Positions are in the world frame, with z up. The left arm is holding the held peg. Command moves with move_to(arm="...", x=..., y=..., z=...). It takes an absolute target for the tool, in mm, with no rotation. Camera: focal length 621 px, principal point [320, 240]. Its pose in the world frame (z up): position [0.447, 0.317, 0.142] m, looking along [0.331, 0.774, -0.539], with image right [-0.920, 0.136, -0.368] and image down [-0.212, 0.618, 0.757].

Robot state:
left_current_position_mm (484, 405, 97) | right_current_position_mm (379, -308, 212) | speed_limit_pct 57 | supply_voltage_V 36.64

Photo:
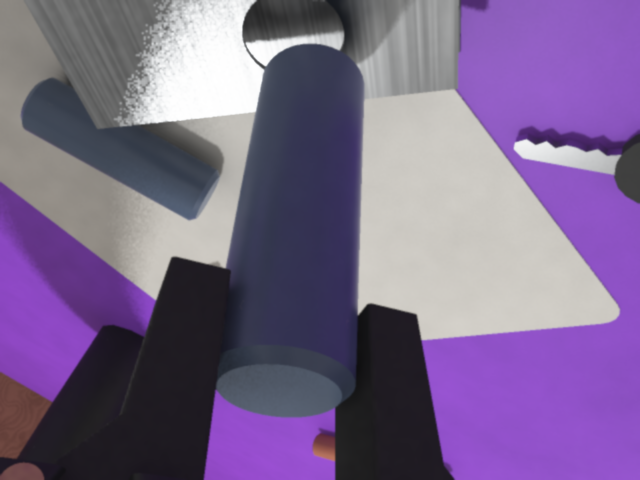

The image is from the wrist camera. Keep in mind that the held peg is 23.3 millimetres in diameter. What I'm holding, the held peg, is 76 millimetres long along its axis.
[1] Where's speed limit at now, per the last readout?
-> 57%
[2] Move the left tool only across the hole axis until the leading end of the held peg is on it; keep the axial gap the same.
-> move_to(arm="left", x=488, y=399, z=98)
